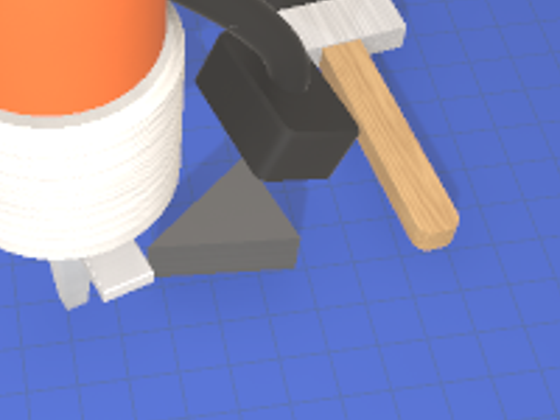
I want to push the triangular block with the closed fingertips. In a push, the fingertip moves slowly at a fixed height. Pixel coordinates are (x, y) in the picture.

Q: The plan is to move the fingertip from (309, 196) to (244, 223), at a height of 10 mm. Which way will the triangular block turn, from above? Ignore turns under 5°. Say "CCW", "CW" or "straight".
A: straight
